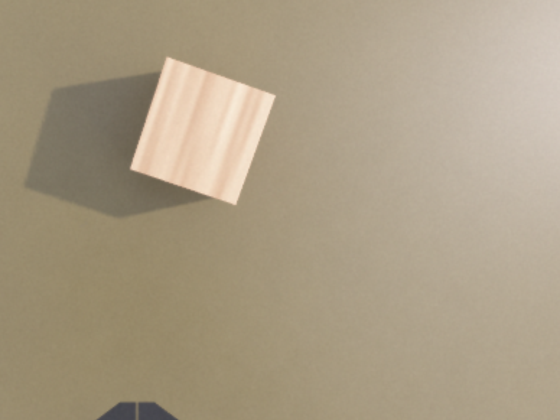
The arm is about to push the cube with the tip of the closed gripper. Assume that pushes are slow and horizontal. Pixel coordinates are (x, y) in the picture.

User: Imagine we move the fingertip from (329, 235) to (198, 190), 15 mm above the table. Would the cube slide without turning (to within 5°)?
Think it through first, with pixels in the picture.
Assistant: In the picture, it goes mostly left.
The center of mass is at (196, 133).
The push's line passes below the center of mass.
Pushing left, below the center of mass, turns it clockwise.
Answer: No.
